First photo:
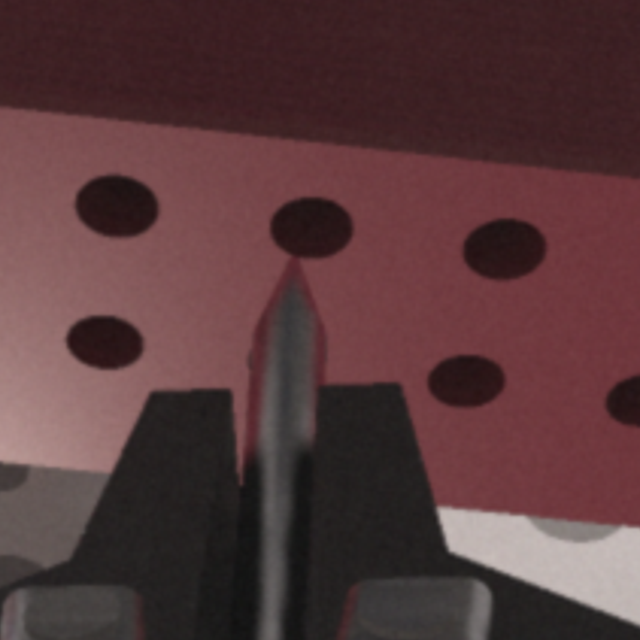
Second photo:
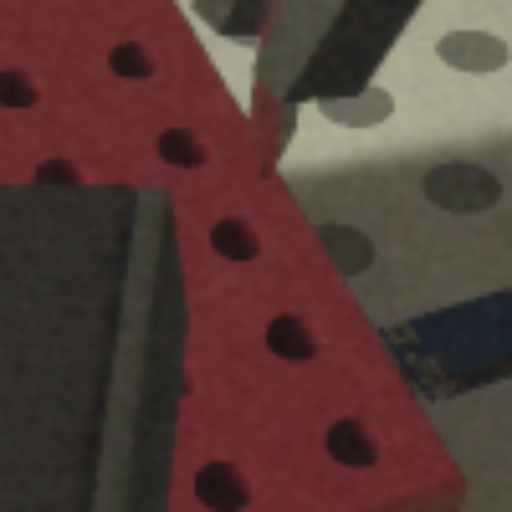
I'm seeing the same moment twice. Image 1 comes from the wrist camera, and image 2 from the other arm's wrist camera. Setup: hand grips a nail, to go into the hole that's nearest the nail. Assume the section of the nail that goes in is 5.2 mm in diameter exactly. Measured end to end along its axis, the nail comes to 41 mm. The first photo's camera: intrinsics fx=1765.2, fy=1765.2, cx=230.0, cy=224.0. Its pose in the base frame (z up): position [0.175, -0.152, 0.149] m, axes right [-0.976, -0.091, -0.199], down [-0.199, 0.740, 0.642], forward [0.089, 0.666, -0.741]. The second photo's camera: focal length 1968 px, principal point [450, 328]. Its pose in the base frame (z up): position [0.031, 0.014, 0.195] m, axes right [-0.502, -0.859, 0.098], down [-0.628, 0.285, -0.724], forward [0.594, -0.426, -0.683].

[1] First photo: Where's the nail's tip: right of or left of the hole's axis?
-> Left
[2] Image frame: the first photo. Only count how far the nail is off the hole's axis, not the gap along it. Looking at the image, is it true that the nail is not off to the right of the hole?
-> Yes
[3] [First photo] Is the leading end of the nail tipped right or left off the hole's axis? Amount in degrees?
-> 1° right
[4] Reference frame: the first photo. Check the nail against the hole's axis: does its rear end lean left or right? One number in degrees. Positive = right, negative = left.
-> -1
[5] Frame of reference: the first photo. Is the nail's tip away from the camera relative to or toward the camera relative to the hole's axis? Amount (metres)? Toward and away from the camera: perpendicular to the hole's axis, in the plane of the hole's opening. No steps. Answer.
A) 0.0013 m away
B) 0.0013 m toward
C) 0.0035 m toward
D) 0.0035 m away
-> C
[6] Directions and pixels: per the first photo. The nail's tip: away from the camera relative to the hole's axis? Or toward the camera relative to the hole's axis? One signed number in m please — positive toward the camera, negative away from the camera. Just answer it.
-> 0.0035
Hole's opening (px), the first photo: [311, 228]
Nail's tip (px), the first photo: [294, 260]
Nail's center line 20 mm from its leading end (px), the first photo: [281, 476]
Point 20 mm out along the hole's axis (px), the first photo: [308, 425]
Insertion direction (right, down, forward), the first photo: [0.04, -0.67, 0.74]
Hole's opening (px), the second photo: [237, 239]
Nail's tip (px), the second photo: [265, 176]
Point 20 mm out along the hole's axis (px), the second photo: [254, 114]
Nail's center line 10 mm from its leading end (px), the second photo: [273, 112]
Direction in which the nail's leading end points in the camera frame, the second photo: [-0.16, 0.63, 0.76]
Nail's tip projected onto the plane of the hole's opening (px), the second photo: [258, 221]
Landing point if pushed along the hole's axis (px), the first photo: [296, 193]
